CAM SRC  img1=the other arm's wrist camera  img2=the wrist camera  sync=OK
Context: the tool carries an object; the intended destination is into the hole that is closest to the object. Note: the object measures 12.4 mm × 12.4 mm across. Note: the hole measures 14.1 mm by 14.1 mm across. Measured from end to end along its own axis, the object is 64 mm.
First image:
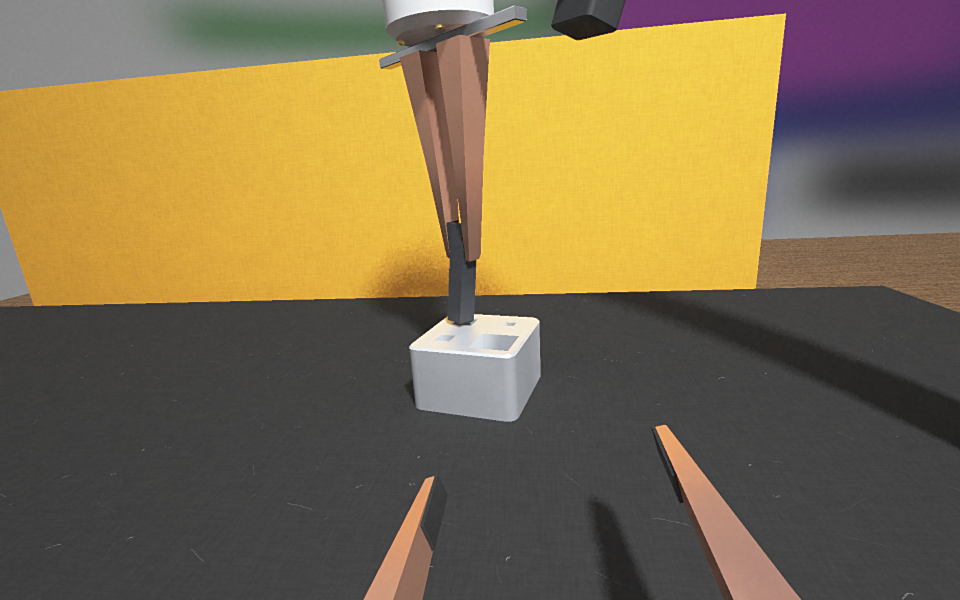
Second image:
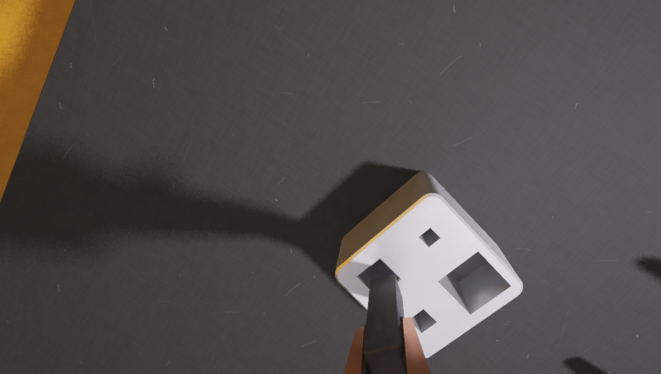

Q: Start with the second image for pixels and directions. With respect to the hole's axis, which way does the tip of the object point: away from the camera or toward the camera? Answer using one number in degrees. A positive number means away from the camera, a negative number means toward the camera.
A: 7
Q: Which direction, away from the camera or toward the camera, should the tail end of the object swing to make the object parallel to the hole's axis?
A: away
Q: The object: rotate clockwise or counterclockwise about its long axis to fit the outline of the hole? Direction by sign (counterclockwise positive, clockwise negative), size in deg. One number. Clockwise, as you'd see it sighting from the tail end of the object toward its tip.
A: 26
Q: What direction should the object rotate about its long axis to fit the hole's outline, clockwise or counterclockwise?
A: counterclockwise
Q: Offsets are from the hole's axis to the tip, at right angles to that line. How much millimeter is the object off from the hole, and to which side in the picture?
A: 3.5 mm to the right
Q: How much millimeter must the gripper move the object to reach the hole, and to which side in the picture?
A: 3.5 mm to the left
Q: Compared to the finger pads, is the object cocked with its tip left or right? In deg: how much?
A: left, 2°
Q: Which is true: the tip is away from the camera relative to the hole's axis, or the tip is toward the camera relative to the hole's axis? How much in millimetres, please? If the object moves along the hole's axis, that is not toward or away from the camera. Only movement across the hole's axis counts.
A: away, 4.5 mm
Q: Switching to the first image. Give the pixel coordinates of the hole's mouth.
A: (464, 321)
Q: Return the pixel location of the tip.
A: (460, 321)
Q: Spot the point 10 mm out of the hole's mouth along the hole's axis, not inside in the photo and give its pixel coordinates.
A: (463, 307)
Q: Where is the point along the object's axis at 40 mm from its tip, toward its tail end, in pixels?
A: (463, 261)
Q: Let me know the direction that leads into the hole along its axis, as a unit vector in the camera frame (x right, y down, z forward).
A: [0.06, 0.96, 0.28]
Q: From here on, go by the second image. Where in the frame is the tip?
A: (386, 288)
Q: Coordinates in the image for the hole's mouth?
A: (378, 277)
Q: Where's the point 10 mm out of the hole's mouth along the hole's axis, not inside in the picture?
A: (378, 288)
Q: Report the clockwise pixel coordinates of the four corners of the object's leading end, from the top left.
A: (372, 280), (393, 275), (400, 295), (378, 301)
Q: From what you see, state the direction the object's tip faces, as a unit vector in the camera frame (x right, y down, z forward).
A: [0.13, -0.16, 0.98]
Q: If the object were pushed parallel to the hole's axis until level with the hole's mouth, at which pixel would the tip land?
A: (386, 286)
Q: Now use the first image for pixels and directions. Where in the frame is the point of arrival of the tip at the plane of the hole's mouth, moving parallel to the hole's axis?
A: (460, 324)
